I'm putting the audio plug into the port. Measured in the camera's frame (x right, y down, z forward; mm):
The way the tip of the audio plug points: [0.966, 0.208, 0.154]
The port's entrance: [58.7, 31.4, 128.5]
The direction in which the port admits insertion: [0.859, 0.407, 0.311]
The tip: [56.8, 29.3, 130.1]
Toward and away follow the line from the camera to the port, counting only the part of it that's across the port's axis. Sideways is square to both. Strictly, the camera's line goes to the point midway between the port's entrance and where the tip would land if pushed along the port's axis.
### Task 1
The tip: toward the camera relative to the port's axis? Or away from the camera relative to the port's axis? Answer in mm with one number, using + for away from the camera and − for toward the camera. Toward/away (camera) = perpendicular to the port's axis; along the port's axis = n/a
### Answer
2.3
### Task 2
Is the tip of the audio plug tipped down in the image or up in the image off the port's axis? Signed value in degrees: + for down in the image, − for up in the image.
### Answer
-13
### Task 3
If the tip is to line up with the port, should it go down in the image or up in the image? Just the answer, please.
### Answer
down
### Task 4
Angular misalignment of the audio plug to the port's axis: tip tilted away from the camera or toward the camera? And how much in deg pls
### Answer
9 degrees toward
